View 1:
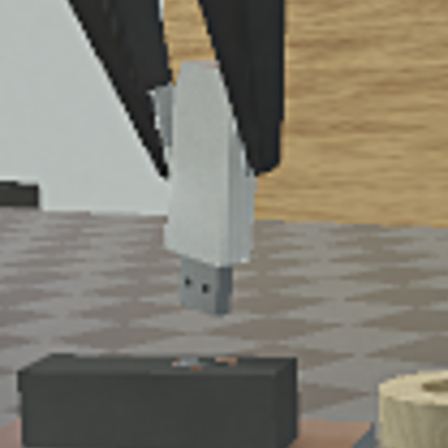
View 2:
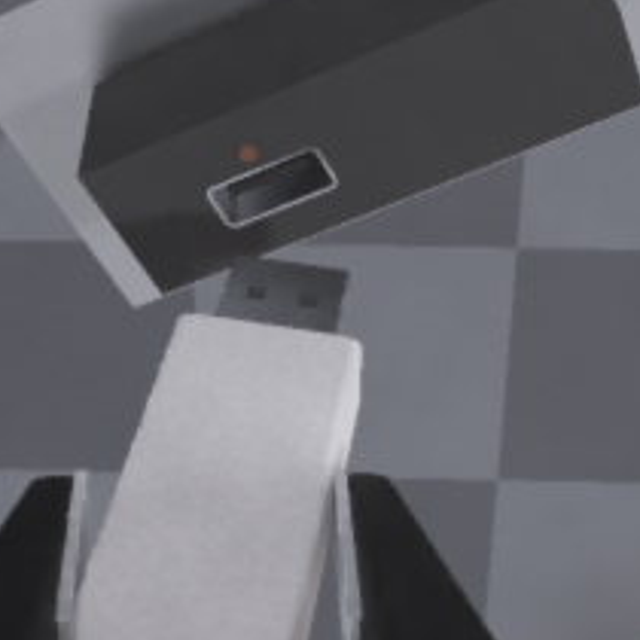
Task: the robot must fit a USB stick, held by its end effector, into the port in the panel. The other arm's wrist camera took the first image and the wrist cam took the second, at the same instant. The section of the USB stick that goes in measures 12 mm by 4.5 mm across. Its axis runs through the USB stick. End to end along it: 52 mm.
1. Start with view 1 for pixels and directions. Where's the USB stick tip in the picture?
(203, 309)
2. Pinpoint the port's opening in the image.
(204, 363)
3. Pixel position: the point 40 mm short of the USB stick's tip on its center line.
(215, 124)
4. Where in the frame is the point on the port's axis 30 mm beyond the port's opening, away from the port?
(197, 224)
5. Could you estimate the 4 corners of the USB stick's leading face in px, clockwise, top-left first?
(177, 303), (192, 300), (230, 314), (215, 318)
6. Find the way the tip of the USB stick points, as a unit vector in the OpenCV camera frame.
[-0.01, 0.93, 0.38]
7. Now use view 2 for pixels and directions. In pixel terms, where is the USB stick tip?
(292, 278)
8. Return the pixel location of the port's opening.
(272, 187)
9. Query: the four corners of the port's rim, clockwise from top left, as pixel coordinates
(208, 191), (313, 148), (336, 183), (231, 226)
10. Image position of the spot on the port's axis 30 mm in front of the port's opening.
(266, 391)
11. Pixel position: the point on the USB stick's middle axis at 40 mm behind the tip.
(202, 589)
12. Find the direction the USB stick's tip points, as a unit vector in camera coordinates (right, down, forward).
[0.22, -0.45, 0.86]
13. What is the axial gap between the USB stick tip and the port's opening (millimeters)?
11.3 mm
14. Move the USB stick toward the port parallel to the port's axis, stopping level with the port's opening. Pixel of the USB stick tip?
(293, 208)
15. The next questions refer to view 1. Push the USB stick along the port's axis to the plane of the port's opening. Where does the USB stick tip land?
(206, 360)
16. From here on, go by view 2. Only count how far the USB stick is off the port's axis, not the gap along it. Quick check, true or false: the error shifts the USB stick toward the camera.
False
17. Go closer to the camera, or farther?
Closer.
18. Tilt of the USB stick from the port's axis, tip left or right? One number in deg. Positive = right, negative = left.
10
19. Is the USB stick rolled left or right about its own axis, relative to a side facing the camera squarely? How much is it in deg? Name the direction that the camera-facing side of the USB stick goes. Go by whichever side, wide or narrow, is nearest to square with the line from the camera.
left, 12°
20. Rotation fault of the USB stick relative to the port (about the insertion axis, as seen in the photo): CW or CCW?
CW
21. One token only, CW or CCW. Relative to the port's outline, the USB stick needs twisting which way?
CCW
